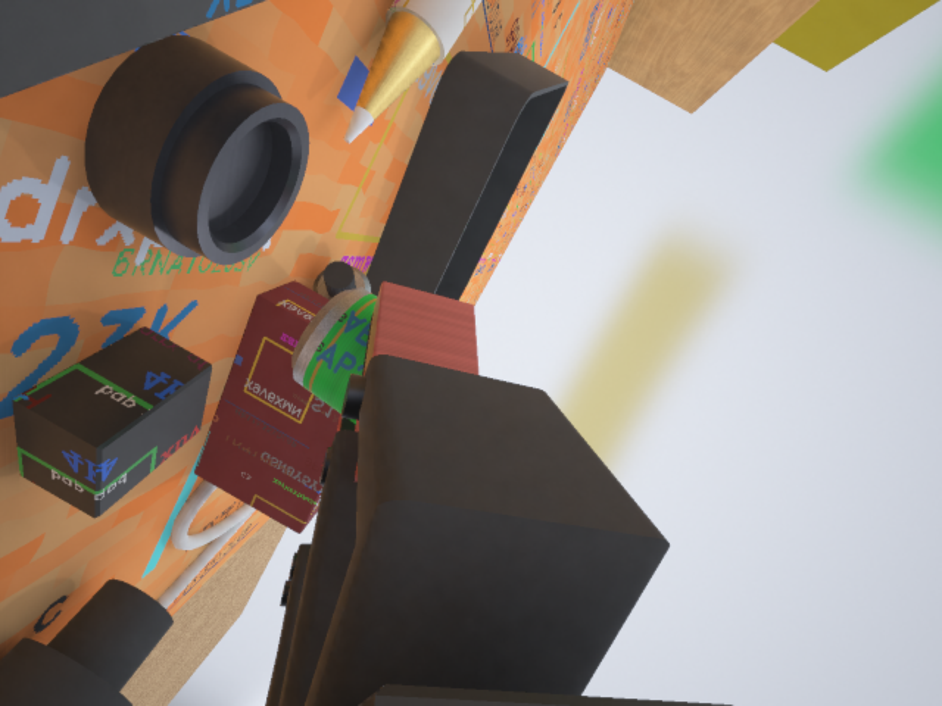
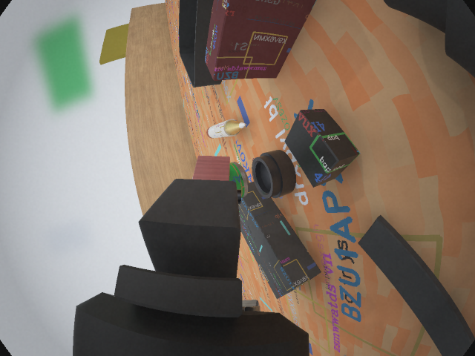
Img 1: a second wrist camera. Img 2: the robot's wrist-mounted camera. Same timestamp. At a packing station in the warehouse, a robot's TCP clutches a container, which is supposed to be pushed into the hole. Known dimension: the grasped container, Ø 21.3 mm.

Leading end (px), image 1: (323, 328)
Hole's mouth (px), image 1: (259, 188)
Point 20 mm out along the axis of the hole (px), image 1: (357, 244)
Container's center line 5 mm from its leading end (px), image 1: (344, 344)
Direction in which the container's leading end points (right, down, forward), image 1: [-0.82, -0.57, 0.04]
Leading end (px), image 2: (241, 178)
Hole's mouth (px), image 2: (261, 178)
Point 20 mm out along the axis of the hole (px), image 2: (235, 185)
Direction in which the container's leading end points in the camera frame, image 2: [0.88, -0.28, 0.39]
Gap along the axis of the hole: 21 mm
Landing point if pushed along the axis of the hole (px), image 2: (271, 170)
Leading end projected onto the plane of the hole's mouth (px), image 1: (227, 274)

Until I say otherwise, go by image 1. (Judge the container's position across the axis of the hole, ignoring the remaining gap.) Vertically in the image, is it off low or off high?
Low

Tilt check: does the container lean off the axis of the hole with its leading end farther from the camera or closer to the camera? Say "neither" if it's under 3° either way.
neither

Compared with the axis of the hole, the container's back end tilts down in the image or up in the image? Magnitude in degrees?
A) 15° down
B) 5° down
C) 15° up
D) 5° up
B

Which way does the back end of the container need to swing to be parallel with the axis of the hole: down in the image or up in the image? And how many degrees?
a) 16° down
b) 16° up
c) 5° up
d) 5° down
c

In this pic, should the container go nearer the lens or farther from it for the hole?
Nearer

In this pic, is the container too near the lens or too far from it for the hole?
Too far
